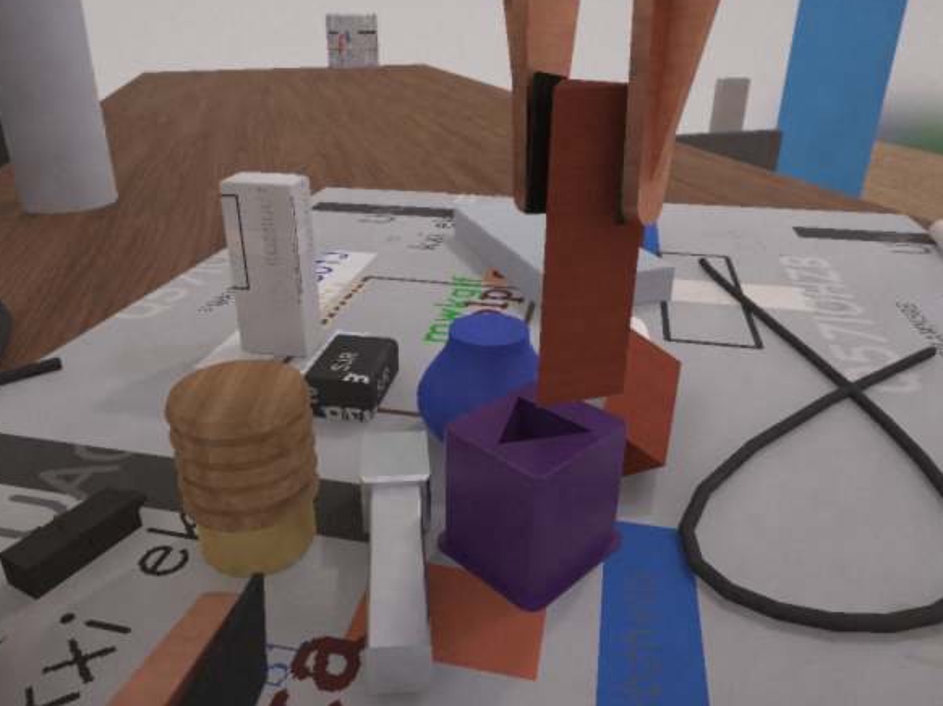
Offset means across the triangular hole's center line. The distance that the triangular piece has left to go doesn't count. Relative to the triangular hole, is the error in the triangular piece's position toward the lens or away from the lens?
Away from the lens
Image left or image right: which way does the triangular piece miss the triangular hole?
Image right
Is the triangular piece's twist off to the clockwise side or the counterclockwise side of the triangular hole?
counterclockwise
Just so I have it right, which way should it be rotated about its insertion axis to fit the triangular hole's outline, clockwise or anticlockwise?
Clockwise
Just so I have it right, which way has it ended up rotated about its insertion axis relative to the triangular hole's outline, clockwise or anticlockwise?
Anticlockwise
